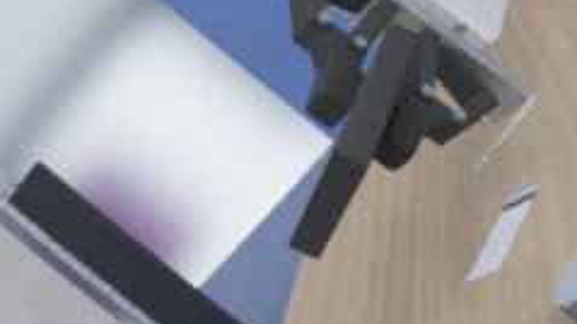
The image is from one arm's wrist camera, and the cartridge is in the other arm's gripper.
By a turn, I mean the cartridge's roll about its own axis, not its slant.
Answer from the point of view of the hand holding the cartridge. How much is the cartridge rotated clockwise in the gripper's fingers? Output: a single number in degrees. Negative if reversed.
16

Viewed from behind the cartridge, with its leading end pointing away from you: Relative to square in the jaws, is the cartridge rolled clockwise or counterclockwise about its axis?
clockwise
